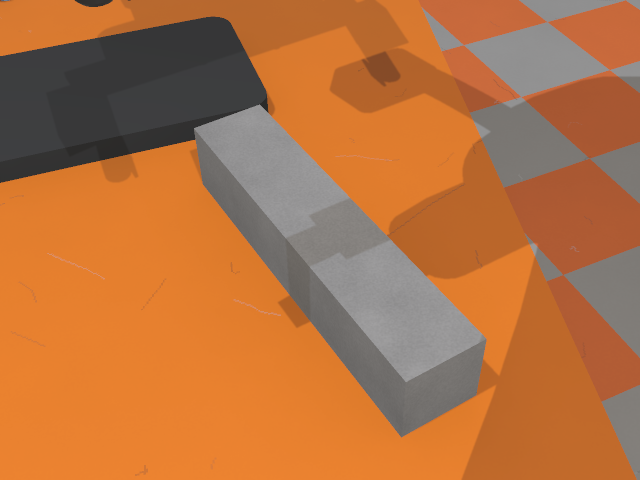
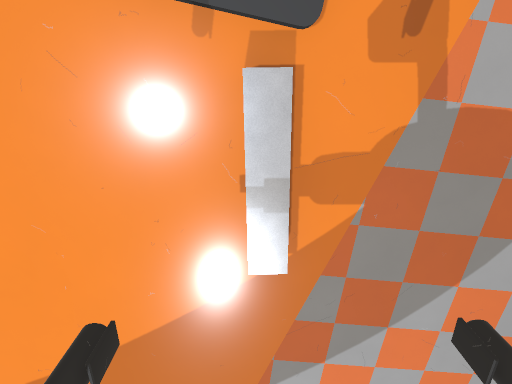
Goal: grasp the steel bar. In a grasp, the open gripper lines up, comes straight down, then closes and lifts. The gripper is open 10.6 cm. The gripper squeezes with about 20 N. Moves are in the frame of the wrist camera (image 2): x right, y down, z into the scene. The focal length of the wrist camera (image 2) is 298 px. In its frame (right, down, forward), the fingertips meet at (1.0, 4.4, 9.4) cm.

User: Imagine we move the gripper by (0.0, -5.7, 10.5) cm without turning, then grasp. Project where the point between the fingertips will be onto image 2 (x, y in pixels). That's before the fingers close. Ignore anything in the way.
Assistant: (270, 171)

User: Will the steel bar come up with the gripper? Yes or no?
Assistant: Yes

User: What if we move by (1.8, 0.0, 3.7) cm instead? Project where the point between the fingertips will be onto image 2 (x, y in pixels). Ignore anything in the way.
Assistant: (319, 291)

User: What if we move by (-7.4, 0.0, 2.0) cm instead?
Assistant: (86, 306)
